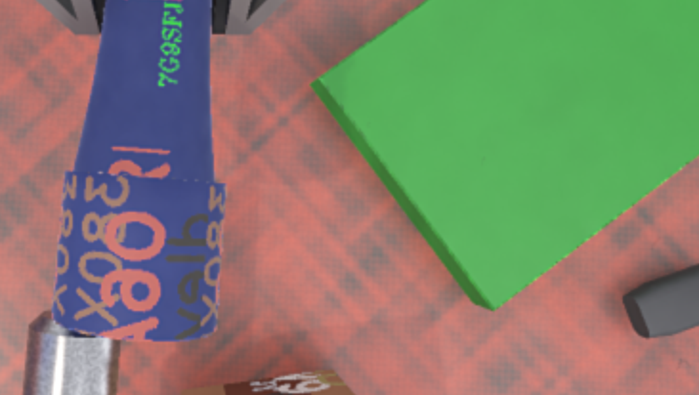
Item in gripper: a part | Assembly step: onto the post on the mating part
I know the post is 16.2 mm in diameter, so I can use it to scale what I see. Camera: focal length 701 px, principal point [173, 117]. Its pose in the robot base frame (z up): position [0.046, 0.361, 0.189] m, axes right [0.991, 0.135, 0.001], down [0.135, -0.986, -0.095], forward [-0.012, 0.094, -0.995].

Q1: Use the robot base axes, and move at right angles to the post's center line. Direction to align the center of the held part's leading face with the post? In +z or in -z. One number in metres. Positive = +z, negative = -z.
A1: -0.0121
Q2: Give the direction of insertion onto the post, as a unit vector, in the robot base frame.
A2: [0.06, -1.00, 0.00]
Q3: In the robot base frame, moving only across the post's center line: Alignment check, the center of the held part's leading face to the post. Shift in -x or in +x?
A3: -x
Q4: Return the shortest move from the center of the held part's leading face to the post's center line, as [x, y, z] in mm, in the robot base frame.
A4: [-10.6, -0.7, -12.1]
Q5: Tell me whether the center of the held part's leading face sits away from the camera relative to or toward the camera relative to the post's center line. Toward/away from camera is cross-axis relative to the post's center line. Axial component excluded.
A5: toward
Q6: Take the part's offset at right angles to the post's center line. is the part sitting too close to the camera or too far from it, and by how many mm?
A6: too close to the camera, 12.9 mm
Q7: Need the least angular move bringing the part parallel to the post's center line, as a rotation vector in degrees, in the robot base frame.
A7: [0, 0, 0]
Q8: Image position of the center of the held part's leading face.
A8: [134, 322]
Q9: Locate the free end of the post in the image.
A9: [76, 315]
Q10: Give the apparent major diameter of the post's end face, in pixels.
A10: 70 px
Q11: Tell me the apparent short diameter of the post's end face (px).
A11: 13 px
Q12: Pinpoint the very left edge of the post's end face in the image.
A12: [41, 313]
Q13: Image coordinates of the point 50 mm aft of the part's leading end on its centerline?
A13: [159, 12]
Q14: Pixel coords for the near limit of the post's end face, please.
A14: [74, 322]
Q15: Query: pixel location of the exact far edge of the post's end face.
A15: [78, 308]
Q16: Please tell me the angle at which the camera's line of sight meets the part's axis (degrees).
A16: 79°
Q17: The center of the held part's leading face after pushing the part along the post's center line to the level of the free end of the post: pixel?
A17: [133, 334]
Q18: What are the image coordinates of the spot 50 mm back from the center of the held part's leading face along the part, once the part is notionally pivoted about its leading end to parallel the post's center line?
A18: [158, 12]
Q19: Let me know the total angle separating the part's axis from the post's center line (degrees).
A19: 0°
